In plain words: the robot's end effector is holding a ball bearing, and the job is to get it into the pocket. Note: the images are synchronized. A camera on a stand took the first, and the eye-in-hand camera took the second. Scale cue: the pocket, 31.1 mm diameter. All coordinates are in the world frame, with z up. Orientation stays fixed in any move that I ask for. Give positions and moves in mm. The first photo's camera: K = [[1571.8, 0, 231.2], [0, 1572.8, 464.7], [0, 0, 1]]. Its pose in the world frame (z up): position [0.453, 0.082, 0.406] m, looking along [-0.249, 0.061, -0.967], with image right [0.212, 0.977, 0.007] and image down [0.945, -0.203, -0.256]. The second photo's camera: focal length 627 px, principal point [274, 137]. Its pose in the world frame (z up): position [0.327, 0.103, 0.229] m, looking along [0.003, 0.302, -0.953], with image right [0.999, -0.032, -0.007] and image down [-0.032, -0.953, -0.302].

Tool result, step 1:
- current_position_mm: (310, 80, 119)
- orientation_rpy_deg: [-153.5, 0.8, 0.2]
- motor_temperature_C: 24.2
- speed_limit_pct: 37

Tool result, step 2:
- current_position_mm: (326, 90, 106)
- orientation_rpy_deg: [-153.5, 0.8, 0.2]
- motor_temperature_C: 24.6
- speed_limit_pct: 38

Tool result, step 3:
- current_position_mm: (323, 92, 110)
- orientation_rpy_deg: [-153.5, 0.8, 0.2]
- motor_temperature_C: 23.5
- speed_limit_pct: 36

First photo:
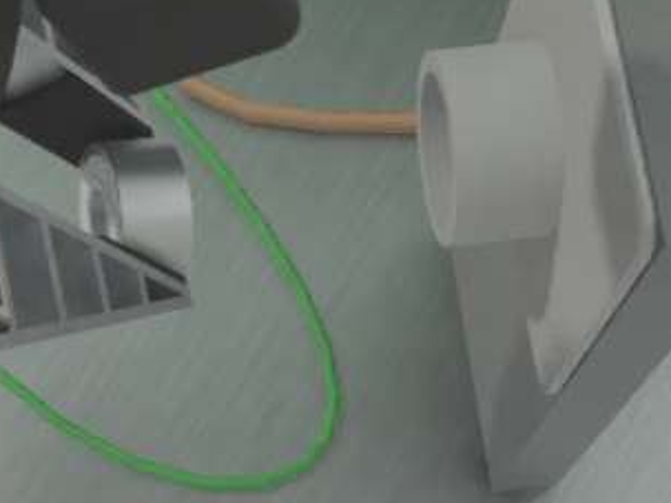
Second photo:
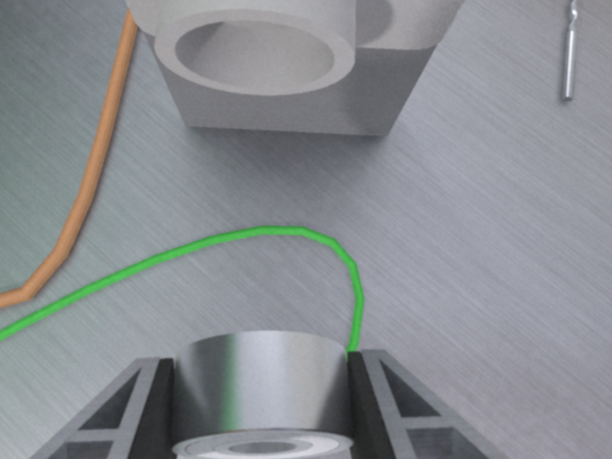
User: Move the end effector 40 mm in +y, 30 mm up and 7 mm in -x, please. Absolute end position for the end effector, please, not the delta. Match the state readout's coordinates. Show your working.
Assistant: Now at (323, 92, 110)
Move by (-7, 40, 30)
x: 323 - 7 = 316
y: 92 + 40 = 132
z: 110 + 30 = 140
=> (316, 132, 140)
